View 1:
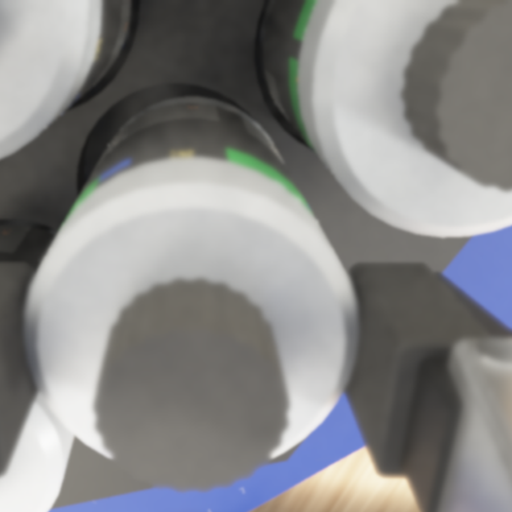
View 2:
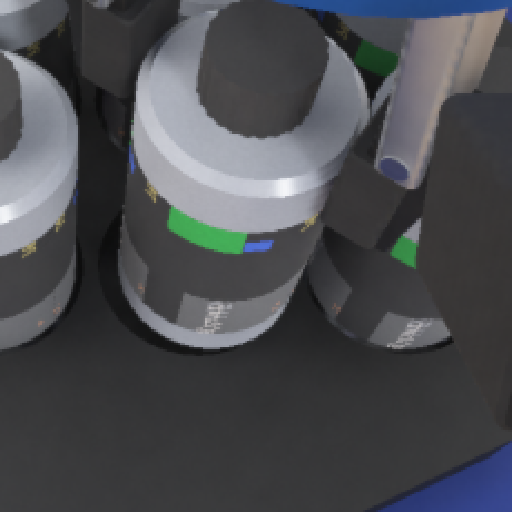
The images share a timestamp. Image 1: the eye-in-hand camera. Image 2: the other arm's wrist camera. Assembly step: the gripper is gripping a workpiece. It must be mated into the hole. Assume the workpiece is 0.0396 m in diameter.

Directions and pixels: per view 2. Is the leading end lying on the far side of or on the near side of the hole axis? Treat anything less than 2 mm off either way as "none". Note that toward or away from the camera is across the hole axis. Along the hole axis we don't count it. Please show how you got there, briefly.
View 2: leading end at (204, 269), hole at (192, 266)
View 1: leading end at (191, 192), hole at (176, 189)
Let g be the gap along the axis, d the offset away from view 2's camera, and s the offset to the right in view 2
s ≈ 2.9 mm
In view 2 it looks -0.1 mm out along the axis: 0.45 g + 0.89 d - 0.01 s = -0.1
In view 1 it looks 0.5 mm out along the axis: 0.27 g - 0.88 d - 0.39 s = 0.5
Solving: g = 2.2 mm, d = -1.2 mm
=> none

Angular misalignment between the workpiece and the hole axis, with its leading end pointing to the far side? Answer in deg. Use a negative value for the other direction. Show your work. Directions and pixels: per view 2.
If it were straight, the workpiece would be seen about 27° from end-on
It's seen about 27° from end-on
Its tail end leans 27 - 27 = 0°
=> 0

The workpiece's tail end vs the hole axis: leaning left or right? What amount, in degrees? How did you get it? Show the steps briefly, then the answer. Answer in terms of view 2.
Leading end at (204, 269)
50 mm back along its center line: (237, 150)
If it were straight, that would be at (238, 151)
The difference has a component of 0.6 px left
At about 5.46 px/mm, that's 0.6 / 5.46 = 0.1 mm
Its tail end leans asin(0.1 / 50) = 0° that way
=> 0 degrees
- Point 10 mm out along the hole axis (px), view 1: (176, 202)
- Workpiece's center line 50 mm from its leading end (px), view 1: (191, 288)
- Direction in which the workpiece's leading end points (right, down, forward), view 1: [0.00, -0.45, 0.89]
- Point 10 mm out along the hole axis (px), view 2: (197, 246)
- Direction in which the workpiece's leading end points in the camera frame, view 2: [-0.04, 0.52, 0.85]
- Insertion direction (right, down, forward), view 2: [-0.04, 0.52, 0.85]
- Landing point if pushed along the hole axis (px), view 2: (203, 273)
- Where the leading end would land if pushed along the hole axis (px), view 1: (191, 189)
